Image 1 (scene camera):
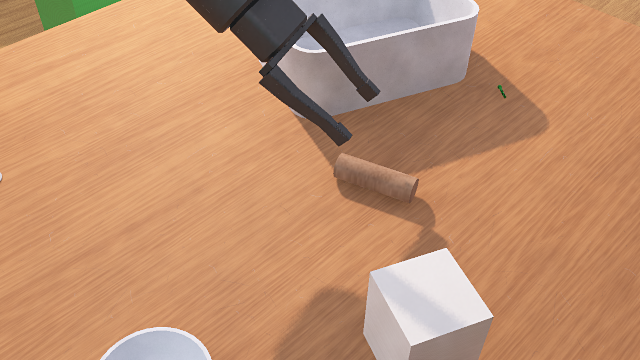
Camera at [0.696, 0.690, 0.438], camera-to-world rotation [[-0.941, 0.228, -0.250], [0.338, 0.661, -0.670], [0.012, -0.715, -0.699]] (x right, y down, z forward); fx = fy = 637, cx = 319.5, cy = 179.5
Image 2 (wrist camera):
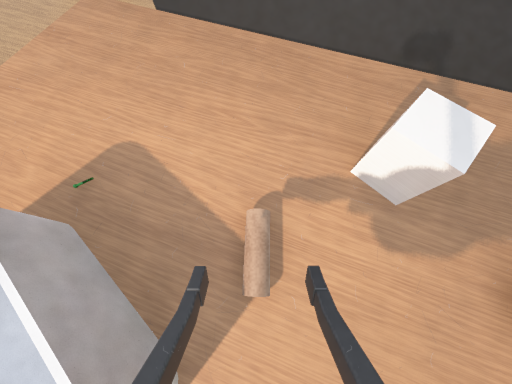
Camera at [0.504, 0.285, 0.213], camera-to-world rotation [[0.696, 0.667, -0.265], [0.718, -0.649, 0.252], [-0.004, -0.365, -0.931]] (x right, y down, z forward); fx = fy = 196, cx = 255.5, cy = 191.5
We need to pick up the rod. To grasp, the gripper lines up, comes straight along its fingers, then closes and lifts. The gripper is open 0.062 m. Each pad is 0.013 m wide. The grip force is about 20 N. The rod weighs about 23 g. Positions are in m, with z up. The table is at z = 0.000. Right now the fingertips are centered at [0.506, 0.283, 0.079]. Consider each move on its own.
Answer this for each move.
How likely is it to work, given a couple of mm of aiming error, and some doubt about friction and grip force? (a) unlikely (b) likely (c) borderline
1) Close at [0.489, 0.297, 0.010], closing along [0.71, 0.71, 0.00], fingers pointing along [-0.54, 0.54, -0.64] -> b
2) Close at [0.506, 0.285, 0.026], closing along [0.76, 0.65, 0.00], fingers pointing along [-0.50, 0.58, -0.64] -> a
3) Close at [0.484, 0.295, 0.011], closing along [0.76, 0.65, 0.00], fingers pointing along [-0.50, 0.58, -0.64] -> b
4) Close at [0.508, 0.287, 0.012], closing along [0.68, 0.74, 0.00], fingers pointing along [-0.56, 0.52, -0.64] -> b
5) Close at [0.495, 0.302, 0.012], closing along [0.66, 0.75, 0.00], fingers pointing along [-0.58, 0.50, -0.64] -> b
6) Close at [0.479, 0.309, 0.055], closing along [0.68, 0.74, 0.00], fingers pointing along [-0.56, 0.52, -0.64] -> a
